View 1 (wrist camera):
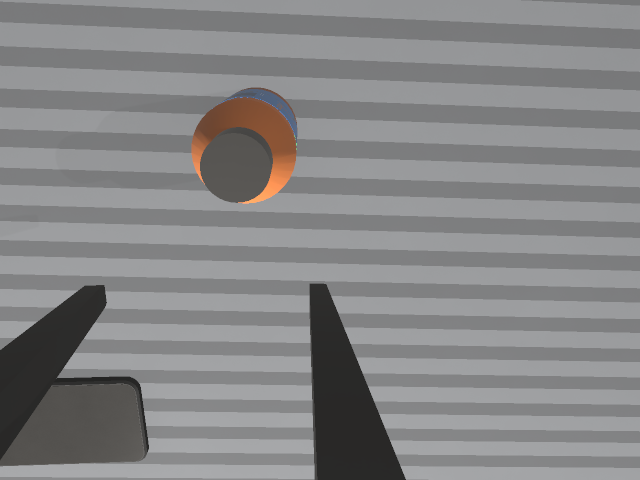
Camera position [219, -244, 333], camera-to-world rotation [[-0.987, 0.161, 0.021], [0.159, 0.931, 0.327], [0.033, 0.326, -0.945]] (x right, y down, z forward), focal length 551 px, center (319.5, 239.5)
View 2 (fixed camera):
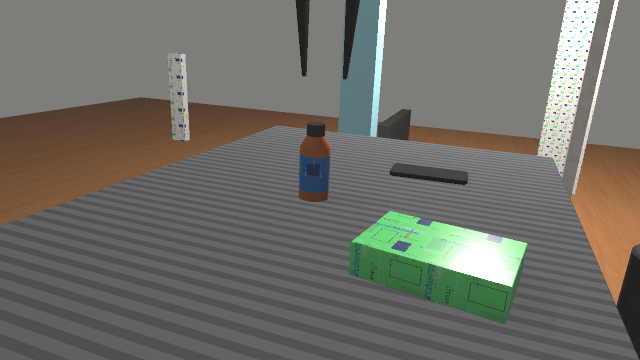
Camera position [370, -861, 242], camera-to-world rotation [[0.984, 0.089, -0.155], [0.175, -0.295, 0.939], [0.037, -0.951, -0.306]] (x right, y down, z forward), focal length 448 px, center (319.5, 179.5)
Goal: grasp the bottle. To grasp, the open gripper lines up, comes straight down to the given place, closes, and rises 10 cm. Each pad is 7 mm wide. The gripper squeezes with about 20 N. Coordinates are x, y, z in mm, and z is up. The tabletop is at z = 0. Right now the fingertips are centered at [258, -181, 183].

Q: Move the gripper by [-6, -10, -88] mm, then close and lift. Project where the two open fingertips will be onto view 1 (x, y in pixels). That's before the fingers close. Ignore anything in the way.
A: [180, 187] and [316, 187]

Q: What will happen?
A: It slips out as the fingers close.
